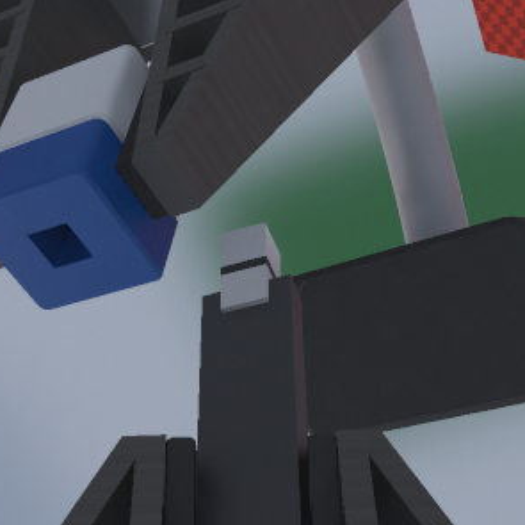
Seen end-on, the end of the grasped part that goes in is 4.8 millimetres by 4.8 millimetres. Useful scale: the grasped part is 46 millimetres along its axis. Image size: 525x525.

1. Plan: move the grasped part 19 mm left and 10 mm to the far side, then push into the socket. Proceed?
No. Swing the grasped part's rear end 9° left and 3° to the far side, pivoting on its tip. Turn it 9° counterclockwise, as seen from its rear end. Then make that move, and push it straight in.
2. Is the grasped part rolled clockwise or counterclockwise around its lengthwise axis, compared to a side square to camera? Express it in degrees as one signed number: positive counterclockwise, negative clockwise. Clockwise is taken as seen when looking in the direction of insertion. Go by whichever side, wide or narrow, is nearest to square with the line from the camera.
19
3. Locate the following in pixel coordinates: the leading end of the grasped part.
(251, 242)
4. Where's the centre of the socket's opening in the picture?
(60, 246)
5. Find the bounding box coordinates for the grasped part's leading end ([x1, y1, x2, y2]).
[221, 221, 279, 263]
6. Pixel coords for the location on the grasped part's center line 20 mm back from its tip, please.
(252, 391)
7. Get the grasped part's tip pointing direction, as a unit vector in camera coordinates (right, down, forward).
[0.01, -0.68, 0.74]
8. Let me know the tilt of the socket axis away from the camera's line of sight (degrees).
48
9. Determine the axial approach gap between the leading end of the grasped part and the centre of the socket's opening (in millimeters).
1
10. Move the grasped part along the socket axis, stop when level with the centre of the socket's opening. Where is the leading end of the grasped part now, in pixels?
(251, 239)
